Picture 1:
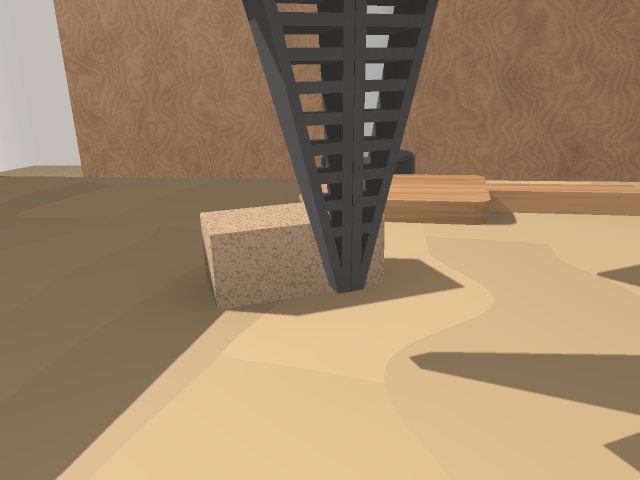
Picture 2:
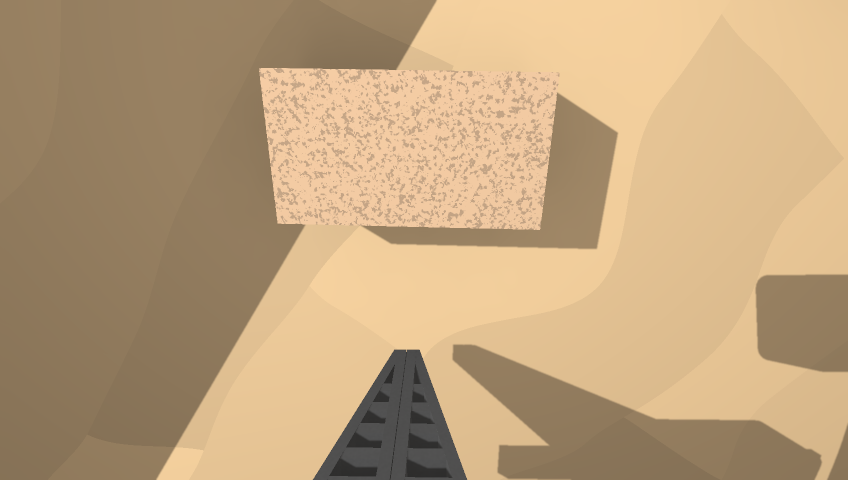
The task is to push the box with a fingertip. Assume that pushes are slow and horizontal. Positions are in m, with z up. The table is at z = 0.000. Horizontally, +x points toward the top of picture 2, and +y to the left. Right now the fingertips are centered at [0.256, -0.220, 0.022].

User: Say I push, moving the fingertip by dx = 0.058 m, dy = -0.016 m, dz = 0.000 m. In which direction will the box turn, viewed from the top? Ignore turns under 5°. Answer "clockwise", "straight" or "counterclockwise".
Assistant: counterclockwise
